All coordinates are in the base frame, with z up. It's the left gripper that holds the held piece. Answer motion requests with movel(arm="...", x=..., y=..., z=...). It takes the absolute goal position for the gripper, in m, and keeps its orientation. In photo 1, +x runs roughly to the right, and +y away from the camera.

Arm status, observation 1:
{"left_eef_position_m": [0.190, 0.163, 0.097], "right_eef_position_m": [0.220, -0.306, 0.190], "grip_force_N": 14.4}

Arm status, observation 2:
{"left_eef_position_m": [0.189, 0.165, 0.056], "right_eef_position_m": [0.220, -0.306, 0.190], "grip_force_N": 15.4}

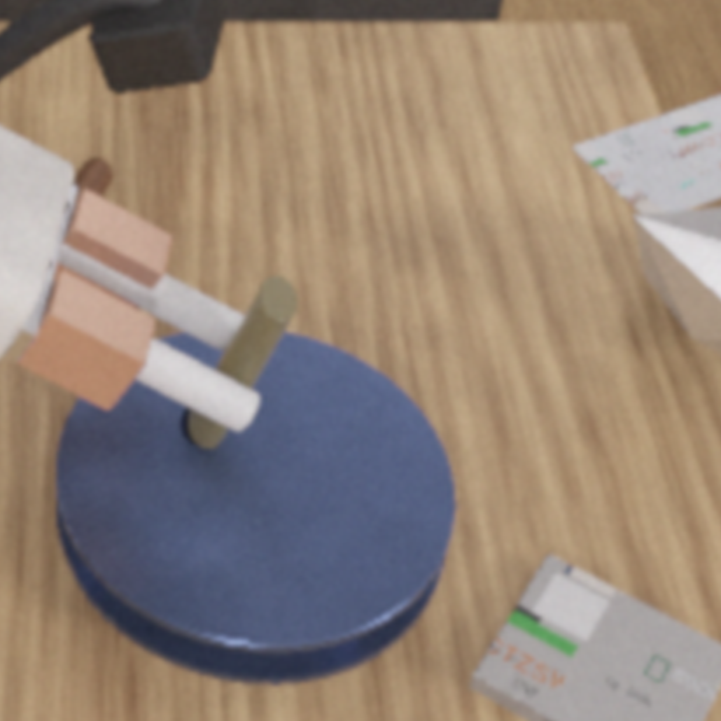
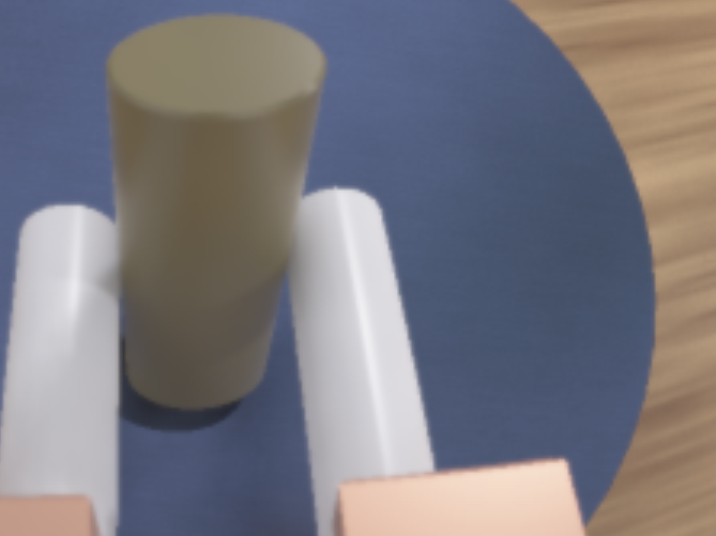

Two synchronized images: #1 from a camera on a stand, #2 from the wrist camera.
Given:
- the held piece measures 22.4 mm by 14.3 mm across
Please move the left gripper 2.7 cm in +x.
movel(arm="left", x=0.216, y=0.165, z=0.056)
